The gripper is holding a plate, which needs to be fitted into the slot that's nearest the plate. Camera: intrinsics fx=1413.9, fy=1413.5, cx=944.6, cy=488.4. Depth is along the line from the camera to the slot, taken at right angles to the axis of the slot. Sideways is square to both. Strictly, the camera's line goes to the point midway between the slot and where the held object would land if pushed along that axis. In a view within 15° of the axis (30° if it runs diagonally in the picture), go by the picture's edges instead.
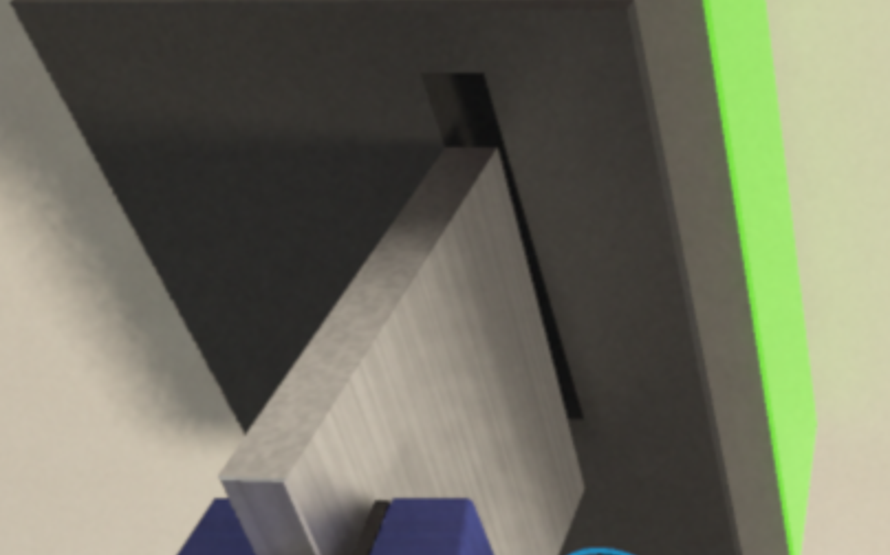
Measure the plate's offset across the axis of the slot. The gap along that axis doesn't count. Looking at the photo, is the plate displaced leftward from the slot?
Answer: No
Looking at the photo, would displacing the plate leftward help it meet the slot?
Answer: Yes
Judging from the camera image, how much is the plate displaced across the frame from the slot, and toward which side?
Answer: 3.3 mm toward the right
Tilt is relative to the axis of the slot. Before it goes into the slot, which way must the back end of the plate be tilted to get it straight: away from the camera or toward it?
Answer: The back end must be tilted 3° away from the camera.
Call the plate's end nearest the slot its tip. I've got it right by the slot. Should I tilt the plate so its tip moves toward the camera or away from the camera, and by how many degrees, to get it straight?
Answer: Tip toward the camera, 3°
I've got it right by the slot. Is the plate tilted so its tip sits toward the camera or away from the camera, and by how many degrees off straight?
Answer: Tip away from the camera, 3°
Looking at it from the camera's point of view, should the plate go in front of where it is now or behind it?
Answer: front
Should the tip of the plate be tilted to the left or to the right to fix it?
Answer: The tip should be tilted to the left.
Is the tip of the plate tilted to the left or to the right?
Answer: The tip is tilted to the right.
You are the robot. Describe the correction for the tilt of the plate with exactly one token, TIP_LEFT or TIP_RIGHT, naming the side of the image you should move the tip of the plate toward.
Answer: TIP_LEFT
